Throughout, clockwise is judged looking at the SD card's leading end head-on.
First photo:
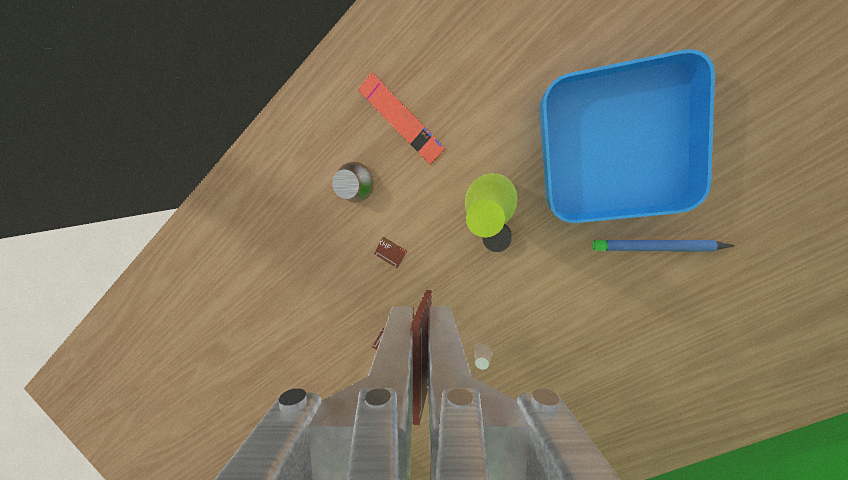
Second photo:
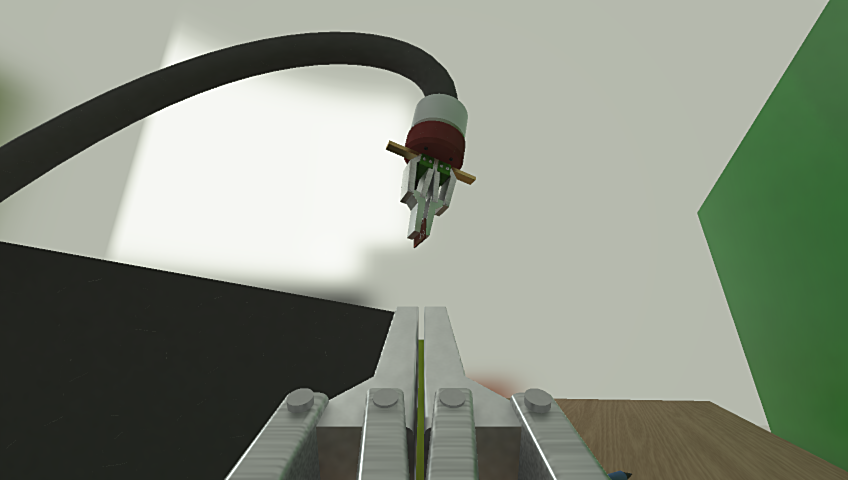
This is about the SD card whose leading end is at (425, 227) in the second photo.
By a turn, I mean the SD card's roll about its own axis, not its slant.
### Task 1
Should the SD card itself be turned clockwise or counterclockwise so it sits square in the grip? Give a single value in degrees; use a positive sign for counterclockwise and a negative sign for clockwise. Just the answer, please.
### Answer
-9

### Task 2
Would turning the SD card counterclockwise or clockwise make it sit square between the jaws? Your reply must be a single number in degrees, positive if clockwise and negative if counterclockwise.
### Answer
9

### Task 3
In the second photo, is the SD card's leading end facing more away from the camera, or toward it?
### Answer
toward
